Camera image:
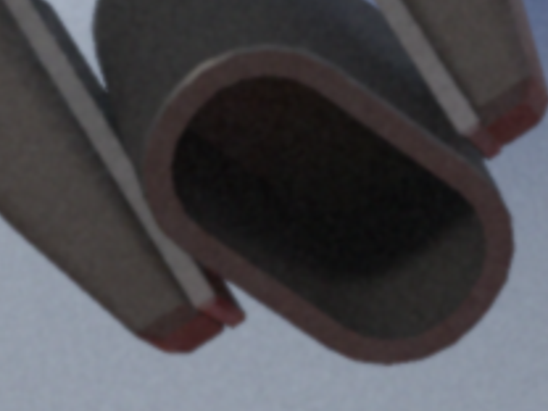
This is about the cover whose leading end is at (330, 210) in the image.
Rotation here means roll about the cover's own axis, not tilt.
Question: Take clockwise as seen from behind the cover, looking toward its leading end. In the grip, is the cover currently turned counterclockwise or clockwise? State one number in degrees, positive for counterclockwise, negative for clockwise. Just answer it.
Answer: -19
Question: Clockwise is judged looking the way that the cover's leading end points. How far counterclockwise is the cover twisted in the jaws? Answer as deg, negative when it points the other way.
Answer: -19
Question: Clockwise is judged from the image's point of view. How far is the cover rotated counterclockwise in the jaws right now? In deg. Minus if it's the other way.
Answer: 19
